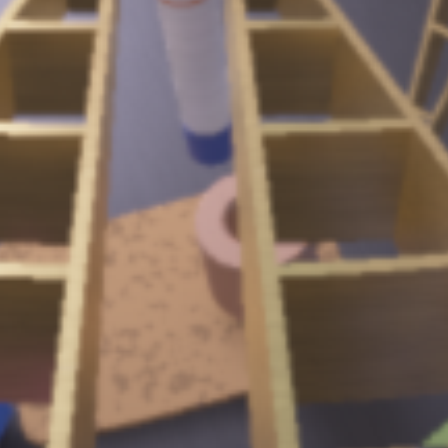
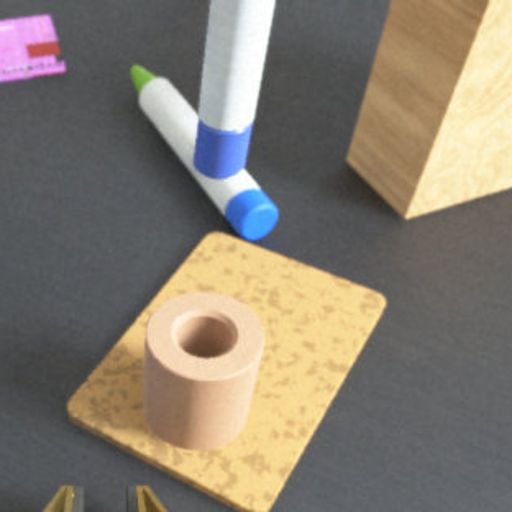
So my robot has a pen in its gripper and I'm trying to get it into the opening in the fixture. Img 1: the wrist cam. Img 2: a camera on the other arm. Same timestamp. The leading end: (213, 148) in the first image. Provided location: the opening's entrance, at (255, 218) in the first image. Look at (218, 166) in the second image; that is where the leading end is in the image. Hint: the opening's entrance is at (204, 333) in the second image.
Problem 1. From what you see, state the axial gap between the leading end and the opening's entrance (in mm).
42.9 mm
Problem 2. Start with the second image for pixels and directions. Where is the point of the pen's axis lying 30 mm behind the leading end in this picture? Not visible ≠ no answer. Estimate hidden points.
(238, 25)
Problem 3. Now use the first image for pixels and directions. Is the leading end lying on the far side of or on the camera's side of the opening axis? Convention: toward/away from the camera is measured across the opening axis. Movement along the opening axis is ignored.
camera's side
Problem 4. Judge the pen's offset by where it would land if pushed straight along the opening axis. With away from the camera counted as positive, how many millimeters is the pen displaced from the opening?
-6.1 mm
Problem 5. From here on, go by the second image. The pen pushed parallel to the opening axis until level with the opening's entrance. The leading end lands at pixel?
(201, 307)
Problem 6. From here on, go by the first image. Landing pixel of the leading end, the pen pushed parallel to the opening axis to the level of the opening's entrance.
(231, 243)
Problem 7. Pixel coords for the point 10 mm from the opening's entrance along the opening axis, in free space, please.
(252, 198)
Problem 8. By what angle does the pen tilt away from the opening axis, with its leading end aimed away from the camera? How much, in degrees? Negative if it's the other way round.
-2
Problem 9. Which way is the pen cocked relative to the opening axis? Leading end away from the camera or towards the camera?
towards
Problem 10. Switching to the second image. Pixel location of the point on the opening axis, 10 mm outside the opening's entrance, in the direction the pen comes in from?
(208, 305)
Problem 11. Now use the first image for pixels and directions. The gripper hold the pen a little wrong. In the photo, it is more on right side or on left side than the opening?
Left side
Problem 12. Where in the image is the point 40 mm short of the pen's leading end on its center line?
(191, 24)
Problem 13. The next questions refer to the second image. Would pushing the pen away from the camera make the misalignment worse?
Yes
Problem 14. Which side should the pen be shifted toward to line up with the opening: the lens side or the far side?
the lens side
